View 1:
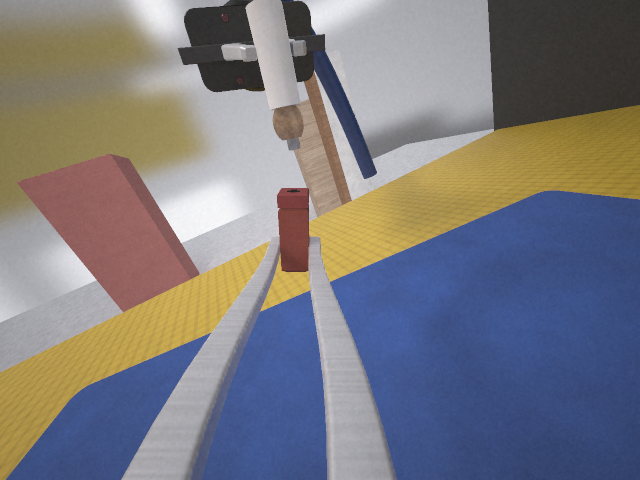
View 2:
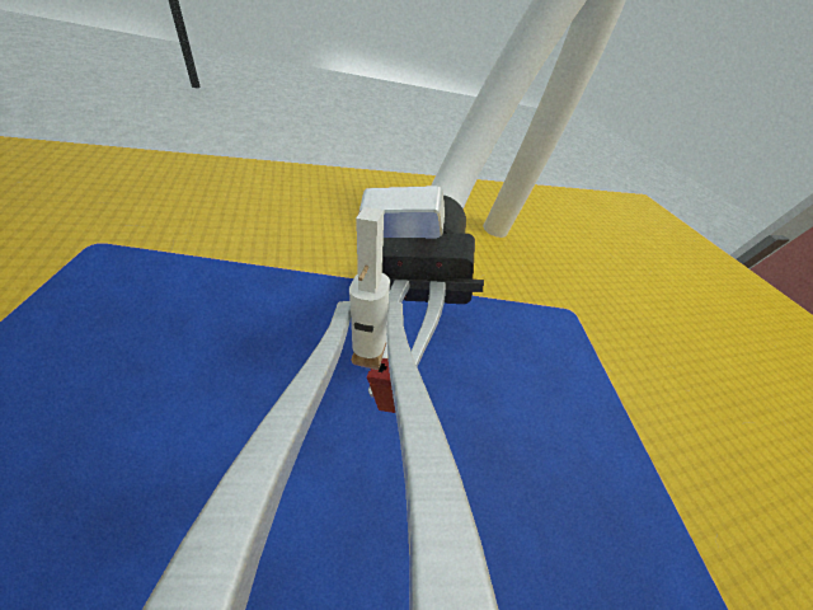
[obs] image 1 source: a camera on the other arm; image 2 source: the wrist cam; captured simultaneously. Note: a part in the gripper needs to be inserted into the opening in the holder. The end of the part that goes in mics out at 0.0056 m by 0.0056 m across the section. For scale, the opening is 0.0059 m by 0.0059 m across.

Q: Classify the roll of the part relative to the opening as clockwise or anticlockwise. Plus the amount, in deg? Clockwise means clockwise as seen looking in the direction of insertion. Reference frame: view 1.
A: Unclear from this view: probably between 9° clockwise and 24° anticlockwise. I'd look again from closer, or from another side.
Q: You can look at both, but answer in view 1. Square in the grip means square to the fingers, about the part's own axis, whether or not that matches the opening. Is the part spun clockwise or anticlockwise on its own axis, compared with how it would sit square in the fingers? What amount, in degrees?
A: Can't tell exactly from this view: probably between 40° clockwise and 7° clockwise. I'd look again from closer, or from another side.
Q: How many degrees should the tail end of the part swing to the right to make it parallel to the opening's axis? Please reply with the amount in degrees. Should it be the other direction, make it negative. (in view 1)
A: 11
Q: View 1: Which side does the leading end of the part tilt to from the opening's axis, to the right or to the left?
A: Right
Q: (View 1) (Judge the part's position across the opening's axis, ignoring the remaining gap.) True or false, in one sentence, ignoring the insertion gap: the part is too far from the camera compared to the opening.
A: True, it is too far from the camera.
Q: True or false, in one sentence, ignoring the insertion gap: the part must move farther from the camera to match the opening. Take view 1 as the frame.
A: False, it must not move farther from the camera.
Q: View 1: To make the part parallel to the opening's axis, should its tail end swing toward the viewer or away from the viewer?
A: Away
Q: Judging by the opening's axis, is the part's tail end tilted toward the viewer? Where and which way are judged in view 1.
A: Yes
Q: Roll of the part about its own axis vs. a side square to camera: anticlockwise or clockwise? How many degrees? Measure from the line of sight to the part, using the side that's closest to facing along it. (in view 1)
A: Unclear from this view: probably between 32° clockwise and 7° anticlockwise. A closer look or another angle would help.
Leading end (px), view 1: [294, 149]
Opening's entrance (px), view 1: [293, 191]
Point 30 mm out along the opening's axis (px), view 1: [291, 117]
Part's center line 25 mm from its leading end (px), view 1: [281, 87]
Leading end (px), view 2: [369, 366]
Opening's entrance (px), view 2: [381, 367]
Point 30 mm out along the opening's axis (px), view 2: [371, 332]
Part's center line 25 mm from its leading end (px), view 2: [369, 331]
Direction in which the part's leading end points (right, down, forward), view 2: [-0.07, 0.75, 0.66]
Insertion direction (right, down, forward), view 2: [0.13, 0.73, 0.67]
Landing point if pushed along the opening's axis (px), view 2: [375, 385]
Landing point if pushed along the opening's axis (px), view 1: [296, 186]
